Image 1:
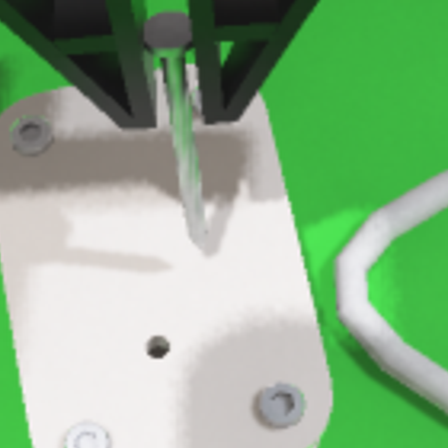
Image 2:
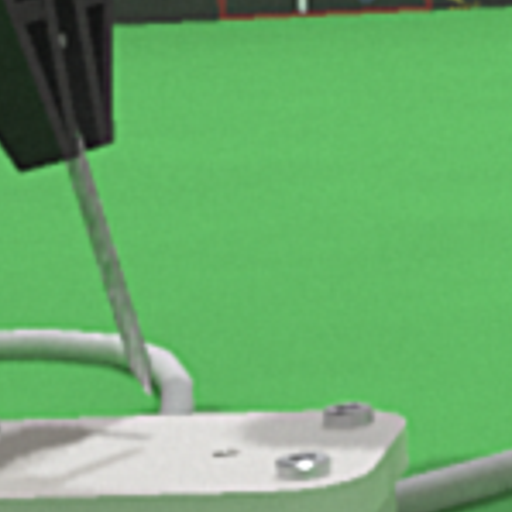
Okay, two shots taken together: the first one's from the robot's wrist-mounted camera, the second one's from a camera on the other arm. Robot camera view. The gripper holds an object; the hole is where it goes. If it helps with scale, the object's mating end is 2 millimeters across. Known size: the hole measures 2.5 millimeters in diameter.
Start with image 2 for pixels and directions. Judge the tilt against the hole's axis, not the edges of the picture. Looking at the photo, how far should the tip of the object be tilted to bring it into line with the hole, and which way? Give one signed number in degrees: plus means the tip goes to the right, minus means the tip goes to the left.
-12°

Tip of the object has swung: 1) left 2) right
2

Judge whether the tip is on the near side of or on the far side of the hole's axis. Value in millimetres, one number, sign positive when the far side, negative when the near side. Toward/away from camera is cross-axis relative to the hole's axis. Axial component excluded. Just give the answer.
7.9

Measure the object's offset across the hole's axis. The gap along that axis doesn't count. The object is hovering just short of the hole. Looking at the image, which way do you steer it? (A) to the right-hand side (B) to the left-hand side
A

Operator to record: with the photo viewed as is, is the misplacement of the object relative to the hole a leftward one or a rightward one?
Leftward

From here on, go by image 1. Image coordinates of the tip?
(199, 248)

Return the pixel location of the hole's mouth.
(157, 346)

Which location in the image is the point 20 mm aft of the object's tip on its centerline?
(182, 126)

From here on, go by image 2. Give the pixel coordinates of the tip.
(149, 394)

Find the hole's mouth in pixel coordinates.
(225, 452)

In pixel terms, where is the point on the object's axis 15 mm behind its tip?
(99, 233)

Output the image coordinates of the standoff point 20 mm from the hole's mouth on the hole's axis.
(206, 224)

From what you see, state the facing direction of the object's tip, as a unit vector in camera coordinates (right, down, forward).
[0.26, 0.94, 0.22]

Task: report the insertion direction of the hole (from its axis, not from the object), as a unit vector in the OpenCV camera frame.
[0.05, 0.98, 0.21]

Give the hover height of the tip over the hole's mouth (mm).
4.2

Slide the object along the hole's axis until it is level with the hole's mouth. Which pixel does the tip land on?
(153, 440)

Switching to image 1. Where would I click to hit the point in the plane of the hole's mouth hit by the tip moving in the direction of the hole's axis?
(199, 263)

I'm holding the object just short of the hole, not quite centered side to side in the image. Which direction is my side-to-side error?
Rightward.

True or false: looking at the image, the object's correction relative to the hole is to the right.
False
